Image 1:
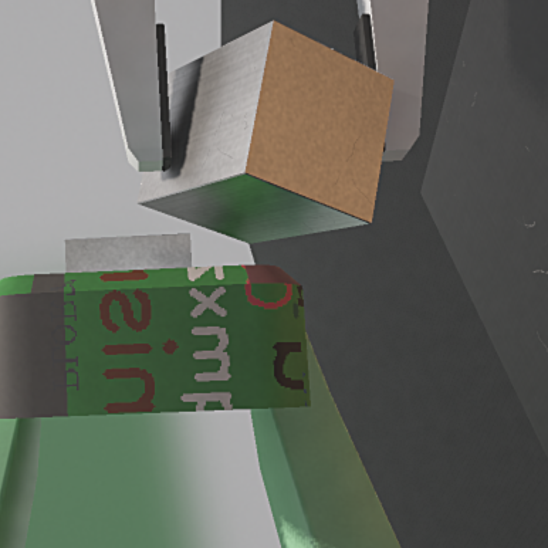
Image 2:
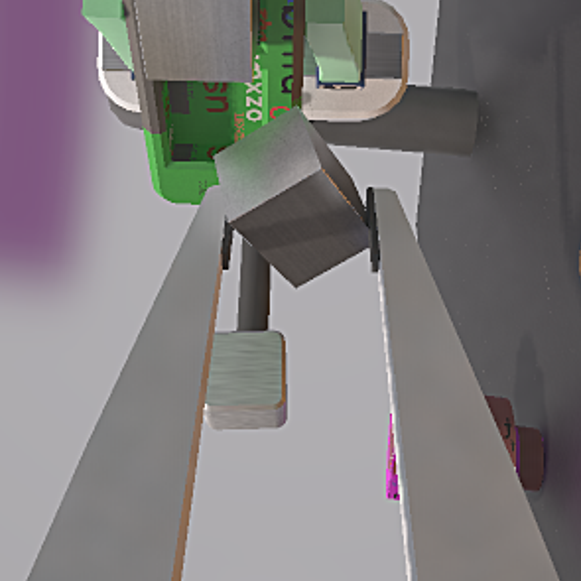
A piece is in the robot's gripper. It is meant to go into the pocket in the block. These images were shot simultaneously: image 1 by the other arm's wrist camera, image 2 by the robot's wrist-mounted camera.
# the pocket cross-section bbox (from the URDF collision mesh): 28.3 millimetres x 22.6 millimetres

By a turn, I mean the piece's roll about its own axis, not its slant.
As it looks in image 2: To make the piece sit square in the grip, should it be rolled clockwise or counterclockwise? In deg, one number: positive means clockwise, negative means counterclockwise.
30.2
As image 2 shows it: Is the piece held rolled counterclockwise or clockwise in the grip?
counterclockwise
